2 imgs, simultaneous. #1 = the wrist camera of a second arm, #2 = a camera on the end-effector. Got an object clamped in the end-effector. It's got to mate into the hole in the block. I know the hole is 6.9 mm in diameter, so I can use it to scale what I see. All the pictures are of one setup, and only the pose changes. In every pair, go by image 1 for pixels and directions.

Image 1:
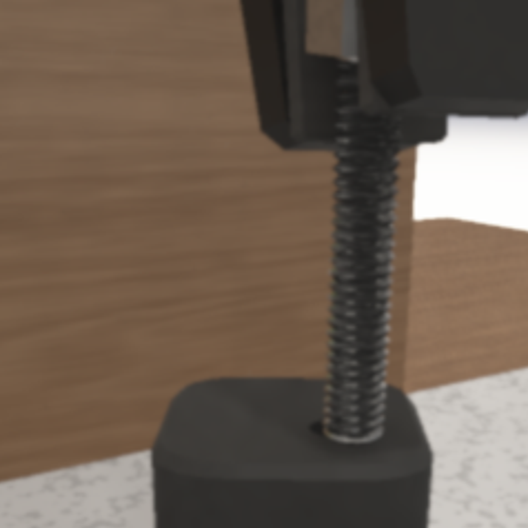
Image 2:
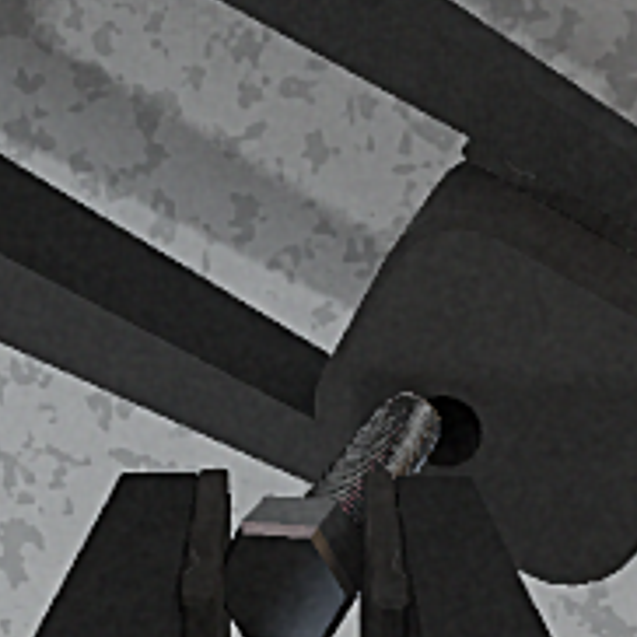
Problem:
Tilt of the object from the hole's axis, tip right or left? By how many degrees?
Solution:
Left, 0.8 degrees
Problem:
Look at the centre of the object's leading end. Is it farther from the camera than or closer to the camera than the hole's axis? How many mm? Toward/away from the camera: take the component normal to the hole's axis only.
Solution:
Closer, 3 mm

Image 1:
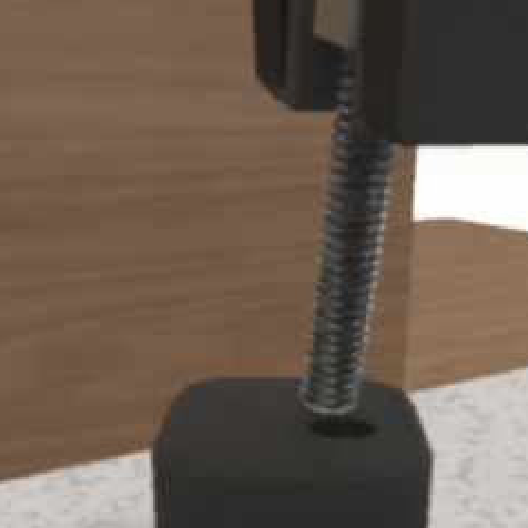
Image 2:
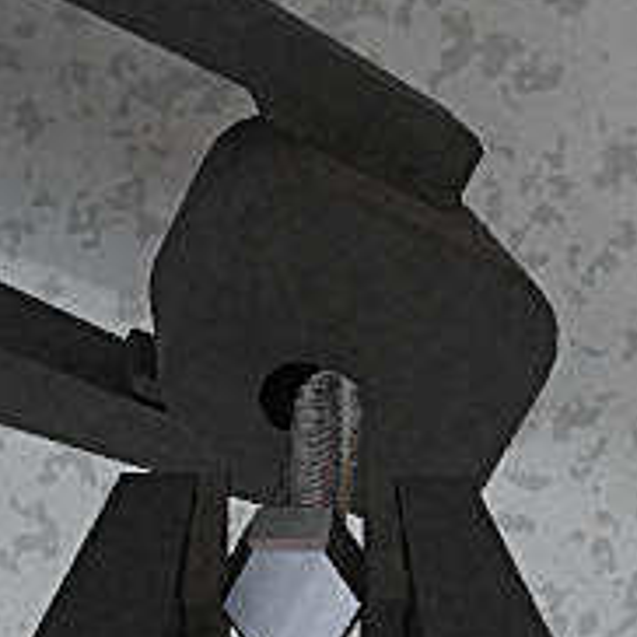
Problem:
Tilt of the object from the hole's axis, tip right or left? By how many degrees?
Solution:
Left, 5.8 degrees
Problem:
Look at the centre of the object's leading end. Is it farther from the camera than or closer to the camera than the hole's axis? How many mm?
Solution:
Farther, 2 mm

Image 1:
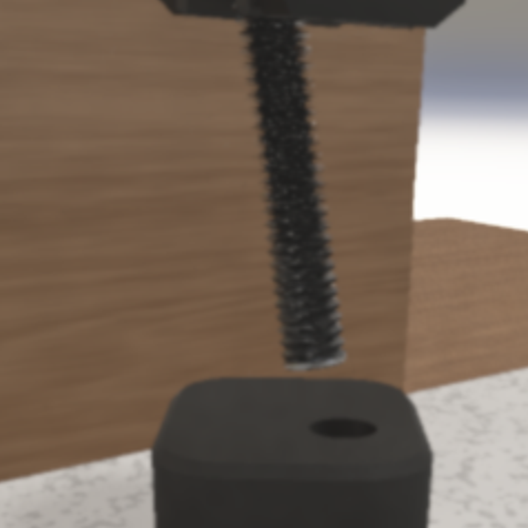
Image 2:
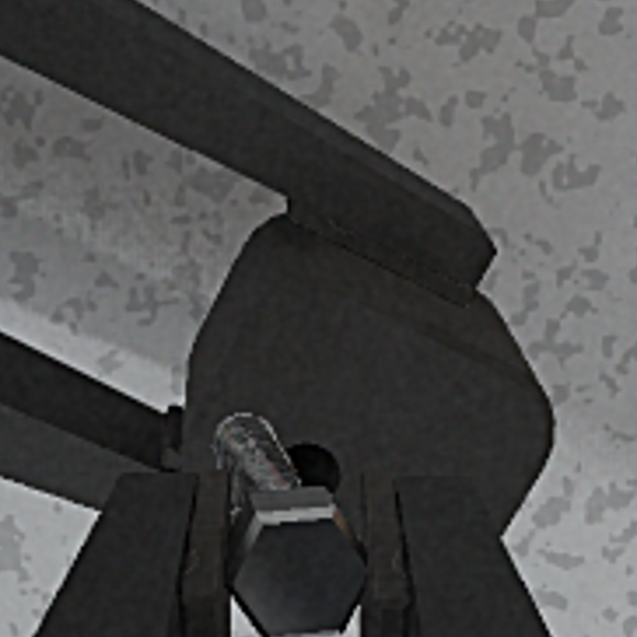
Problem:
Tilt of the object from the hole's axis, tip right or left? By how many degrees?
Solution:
Right, 8.2 degrees
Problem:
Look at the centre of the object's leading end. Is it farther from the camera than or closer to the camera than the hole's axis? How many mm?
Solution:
Closer, 8 mm

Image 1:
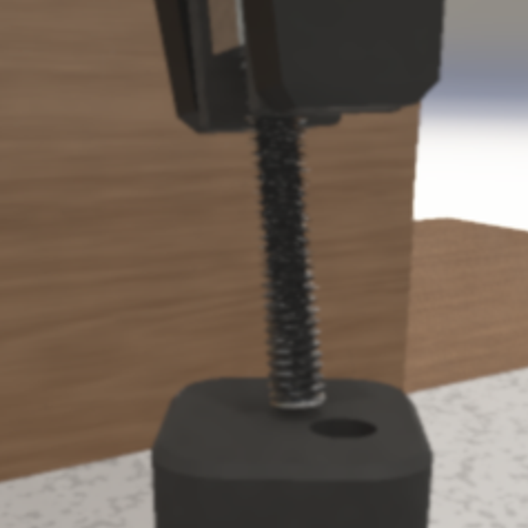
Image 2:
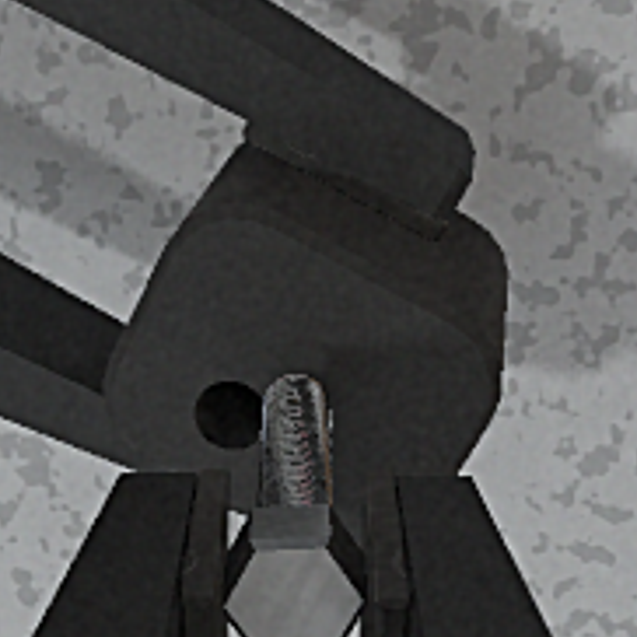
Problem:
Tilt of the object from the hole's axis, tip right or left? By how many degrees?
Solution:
Right, 5.1 degrees
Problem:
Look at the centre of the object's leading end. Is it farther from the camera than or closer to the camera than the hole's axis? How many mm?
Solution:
Farther, 4 mm
